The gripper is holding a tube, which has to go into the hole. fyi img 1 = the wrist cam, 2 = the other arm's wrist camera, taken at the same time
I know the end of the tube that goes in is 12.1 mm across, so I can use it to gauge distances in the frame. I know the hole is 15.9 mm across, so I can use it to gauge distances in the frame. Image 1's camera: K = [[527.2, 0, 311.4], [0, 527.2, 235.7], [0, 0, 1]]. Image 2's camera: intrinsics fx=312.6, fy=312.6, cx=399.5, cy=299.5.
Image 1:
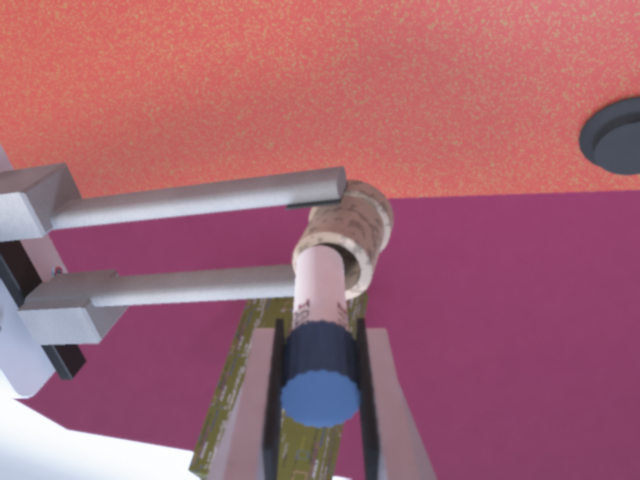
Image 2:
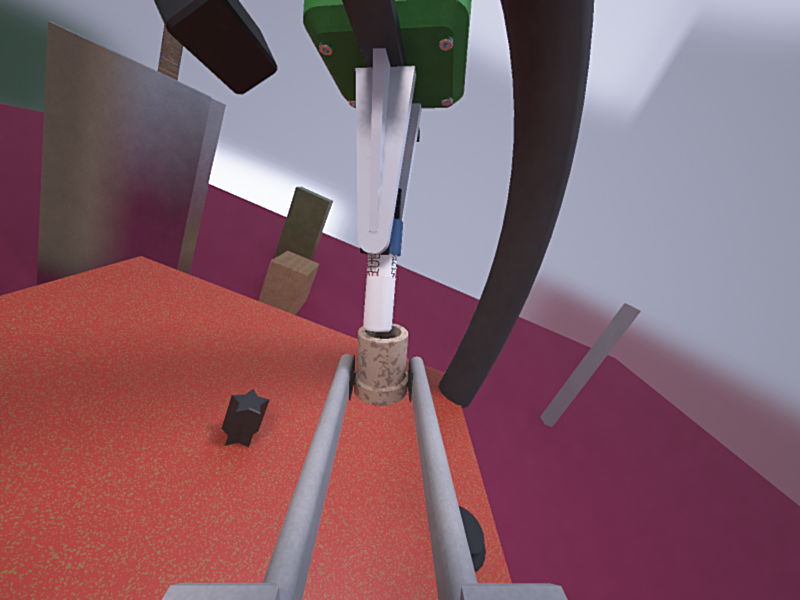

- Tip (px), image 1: (319, 263)
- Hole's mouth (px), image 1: (331, 268)
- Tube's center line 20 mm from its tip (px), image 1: (320, 311)
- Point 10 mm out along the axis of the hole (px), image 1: (321, 290)
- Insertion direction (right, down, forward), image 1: [0.27, -0.51, 0.82]
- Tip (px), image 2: (377, 329)
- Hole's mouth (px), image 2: (383, 331)
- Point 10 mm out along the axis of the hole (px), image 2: (384, 309)
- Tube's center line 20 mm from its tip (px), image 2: (380, 282)
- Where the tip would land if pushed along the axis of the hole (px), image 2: (377, 333)
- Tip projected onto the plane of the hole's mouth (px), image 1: (321, 260)
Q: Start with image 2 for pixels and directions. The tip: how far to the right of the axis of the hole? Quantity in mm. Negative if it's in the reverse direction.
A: -2.7
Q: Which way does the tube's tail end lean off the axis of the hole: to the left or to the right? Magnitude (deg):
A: 2 deg right
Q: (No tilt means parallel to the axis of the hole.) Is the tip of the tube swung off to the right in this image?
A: No.
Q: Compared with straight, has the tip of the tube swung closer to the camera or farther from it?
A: closer
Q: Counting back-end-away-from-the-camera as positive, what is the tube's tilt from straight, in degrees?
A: 15 degrees
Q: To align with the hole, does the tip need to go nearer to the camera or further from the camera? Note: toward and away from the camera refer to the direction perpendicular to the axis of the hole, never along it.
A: Further
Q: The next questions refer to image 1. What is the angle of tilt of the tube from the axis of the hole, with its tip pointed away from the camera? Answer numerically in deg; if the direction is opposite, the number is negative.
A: +6
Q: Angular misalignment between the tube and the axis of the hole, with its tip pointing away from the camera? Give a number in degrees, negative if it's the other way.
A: +6
